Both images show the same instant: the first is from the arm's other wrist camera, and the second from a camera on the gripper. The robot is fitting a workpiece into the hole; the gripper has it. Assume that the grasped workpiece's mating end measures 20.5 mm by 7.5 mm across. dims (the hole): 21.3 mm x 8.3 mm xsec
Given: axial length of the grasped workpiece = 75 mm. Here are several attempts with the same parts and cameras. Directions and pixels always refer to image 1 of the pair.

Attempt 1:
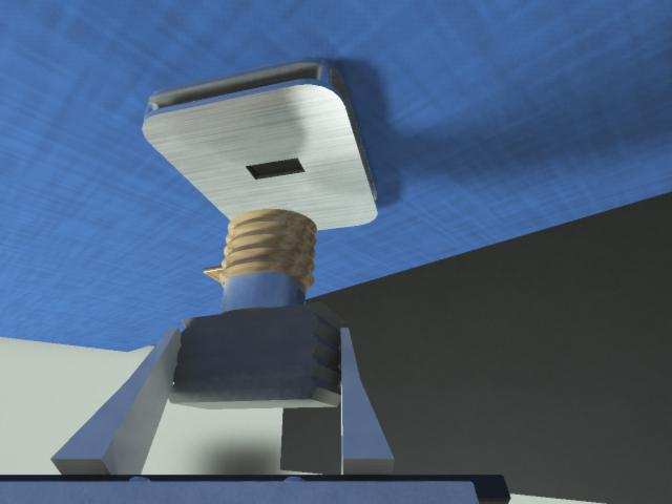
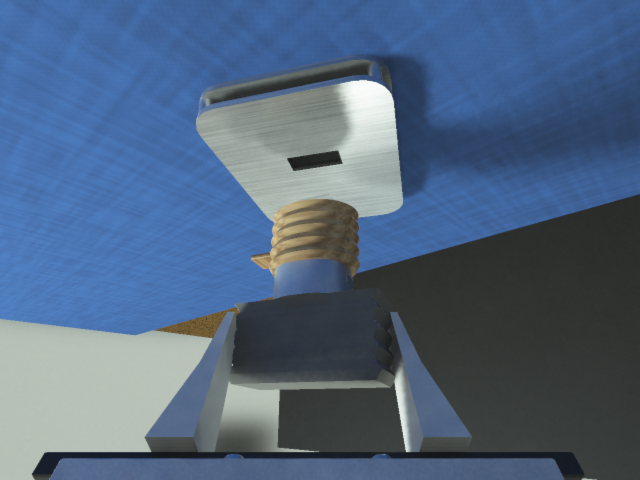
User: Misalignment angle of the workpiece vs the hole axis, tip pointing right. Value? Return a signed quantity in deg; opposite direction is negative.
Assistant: +2

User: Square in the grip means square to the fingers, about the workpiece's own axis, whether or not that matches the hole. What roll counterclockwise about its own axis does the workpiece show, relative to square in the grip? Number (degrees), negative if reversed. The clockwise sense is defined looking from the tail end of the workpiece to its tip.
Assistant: +23

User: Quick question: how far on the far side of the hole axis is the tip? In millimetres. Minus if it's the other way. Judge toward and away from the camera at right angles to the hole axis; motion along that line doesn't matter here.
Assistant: +2

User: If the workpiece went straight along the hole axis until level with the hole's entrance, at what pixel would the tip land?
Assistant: [277, 172]

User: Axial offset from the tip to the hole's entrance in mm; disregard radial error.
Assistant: 19 mm

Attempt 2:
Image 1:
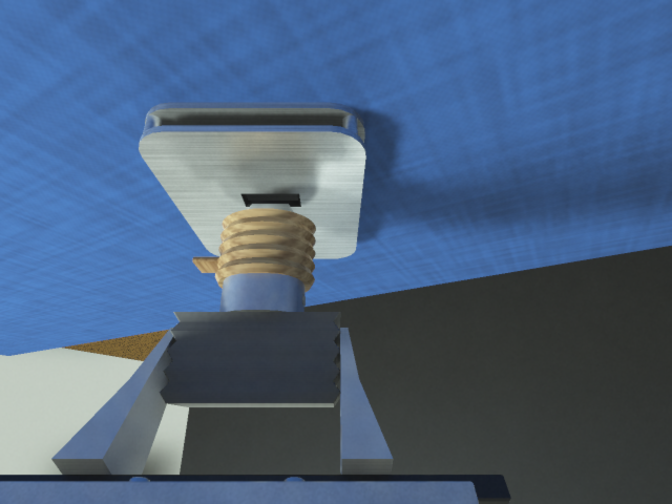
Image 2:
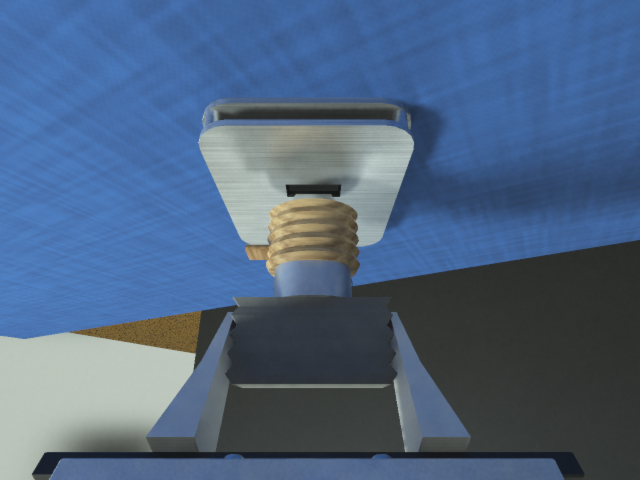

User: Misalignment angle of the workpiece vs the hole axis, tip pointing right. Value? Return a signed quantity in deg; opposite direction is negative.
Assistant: 0

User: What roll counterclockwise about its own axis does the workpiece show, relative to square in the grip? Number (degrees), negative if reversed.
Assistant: 0

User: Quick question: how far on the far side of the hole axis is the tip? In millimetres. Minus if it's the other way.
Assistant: 0

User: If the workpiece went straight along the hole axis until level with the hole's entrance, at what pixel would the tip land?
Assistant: [271, 200]

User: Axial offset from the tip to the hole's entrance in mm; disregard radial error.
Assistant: 3 mm

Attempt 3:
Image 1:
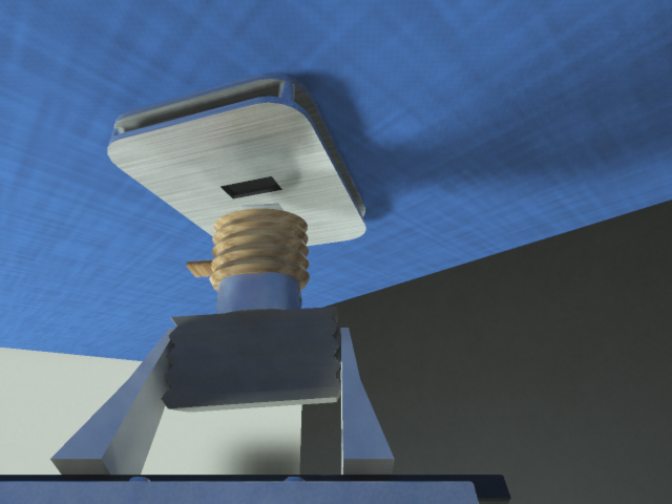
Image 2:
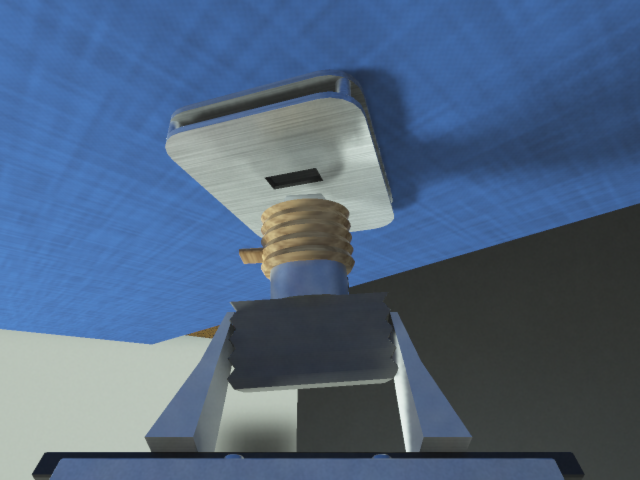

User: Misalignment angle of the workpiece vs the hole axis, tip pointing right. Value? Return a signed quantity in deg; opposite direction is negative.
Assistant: -3

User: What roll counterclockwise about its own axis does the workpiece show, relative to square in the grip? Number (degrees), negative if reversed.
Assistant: 0

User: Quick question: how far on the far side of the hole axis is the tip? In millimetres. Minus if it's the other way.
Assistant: +1

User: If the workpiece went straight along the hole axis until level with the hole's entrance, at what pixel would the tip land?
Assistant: [263, 191]

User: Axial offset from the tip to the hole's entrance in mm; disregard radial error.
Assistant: 8 mm
